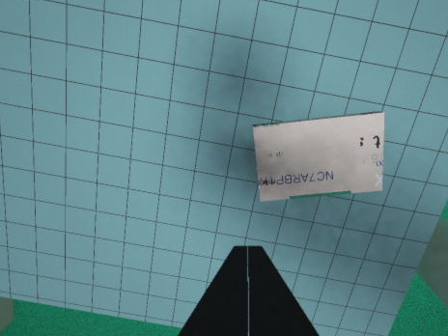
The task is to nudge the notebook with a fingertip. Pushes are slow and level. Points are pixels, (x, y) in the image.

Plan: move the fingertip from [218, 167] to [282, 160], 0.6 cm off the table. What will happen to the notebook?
It slides along with almost no turn.
